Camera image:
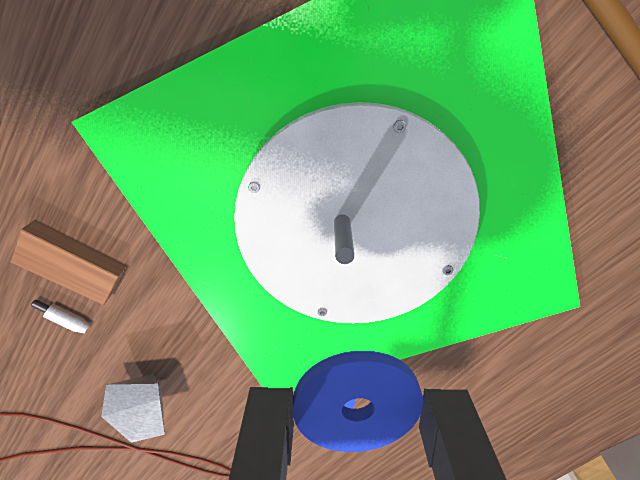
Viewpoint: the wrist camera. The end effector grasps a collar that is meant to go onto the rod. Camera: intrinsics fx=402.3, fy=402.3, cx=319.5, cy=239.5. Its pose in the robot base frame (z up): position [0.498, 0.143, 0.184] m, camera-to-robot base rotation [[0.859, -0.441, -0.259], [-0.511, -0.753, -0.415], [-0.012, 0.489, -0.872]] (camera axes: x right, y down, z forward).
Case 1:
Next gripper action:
Swing the collar's tail end 3.8° to the left, pivoting on its leading end. Then guide it straight on.
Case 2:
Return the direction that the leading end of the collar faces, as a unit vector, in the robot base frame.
[-0.07, 0.01, -1.00]
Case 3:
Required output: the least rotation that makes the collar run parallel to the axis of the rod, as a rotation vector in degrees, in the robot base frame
[0, -4, 0]
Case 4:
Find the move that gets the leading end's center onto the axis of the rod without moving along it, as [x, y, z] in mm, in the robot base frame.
[0.0, 0.0, 0.0]
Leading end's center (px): (356, 397)
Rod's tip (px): (344, 256)
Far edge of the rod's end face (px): (345, 264)
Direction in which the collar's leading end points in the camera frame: [-0.05, -0.46, 0.88]
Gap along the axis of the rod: 0.0866 m
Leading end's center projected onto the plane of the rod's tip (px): (344, 256)
